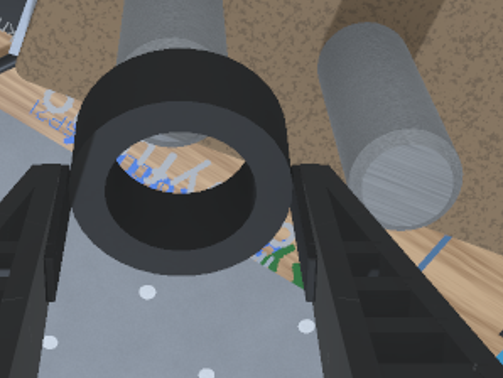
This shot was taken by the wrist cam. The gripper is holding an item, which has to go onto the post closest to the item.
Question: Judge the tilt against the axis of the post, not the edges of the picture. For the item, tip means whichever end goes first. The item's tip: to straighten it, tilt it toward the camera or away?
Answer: Away, by 12°.
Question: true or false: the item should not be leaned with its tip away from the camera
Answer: false
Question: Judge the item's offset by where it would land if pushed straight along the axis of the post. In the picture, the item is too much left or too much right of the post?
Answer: Too much right
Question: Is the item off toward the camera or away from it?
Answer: away
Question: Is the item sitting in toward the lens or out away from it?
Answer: out
